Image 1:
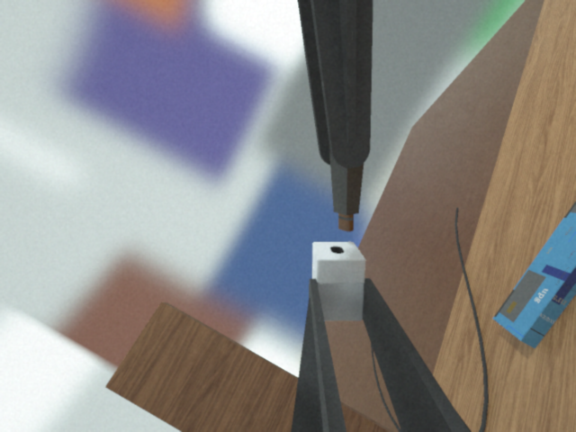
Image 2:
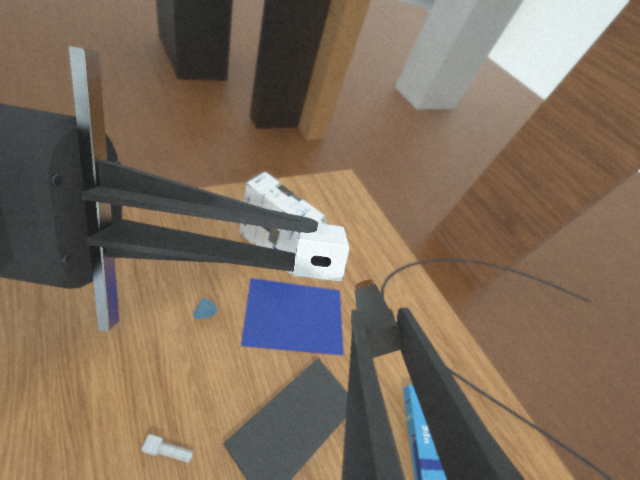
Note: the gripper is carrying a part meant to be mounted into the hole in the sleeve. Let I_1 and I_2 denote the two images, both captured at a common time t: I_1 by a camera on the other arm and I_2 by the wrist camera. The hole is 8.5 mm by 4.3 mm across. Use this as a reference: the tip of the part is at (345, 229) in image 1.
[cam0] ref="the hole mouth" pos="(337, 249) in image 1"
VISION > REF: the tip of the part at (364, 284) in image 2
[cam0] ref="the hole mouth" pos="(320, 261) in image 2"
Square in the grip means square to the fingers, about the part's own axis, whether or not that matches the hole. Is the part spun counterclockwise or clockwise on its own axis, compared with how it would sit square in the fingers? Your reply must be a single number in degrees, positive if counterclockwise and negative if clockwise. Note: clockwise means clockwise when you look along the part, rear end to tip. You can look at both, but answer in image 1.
17
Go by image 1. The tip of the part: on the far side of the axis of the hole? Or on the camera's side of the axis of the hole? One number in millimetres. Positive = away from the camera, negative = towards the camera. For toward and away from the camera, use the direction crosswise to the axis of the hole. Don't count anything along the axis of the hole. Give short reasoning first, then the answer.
Image 1: tip at (345, 229), hole at (337, 249)
Image 2: tip at (364, 284), hole at (320, 261)
Let g be the gap along the axis, d the offset away from image 1's camera, and s the offset to the right in image 1
s ≈ 3.3 mm
In image 1 it looks 9.2 mm out along the axis: 0.95 g + 0.31 d = 9.2
In image 2 it looks 18.0 mm across the axis (right is positive): 0.92 d - 0.39 s = 18.0
Solving: g = 2.8 mm, d = 21.0 mm
Answer: 21.0
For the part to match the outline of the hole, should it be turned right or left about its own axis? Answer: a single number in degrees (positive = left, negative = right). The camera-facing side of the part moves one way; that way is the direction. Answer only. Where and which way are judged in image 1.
29
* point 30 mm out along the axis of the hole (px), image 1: (339, 171)
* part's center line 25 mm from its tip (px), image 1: (346, 173)
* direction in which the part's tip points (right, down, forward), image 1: [0.03, 0.98, 0.21]
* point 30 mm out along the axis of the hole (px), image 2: (323, 299)
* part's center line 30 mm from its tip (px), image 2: (377, 327)
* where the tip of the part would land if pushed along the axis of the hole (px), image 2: (363, 281)
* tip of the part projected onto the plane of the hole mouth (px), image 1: (345, 235)
